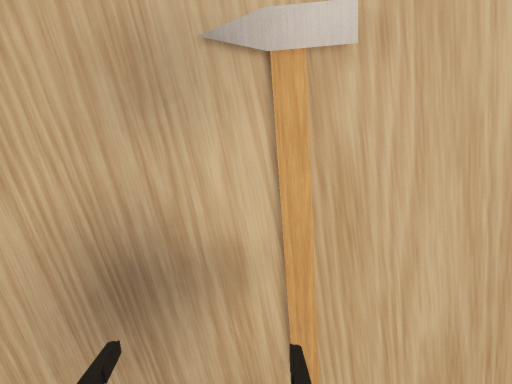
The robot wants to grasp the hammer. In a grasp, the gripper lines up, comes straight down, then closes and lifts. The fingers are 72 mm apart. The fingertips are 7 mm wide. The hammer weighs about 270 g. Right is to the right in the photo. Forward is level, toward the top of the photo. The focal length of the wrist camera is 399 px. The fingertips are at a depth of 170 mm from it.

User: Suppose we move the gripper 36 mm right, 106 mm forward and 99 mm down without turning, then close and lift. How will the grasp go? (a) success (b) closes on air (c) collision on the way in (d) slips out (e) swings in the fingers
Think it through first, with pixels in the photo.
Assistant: Open fingertips: (223, 72) and (351, 71)
Their height above the table: 10 mm
Way in: clear.
The fingers overlap it by 6 mm from their tips.
Width at the pads: 18 mm
Once gripped, the pads press on it head-on.
Weight: about 270 g
Center of mass: (292, 67), 4 mm horizontally from the middle of where it's gripped
The pads can hold that.
Answer: a

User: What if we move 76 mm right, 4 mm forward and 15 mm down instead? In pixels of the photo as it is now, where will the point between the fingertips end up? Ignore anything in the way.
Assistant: (378, 321)

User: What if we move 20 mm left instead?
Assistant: (157, 346)

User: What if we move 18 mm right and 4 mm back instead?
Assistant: (247, 355)

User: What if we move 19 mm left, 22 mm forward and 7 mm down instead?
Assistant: (160, 293)

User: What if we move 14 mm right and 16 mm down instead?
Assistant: (239, 323)

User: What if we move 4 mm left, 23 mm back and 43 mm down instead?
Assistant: (210, 324)
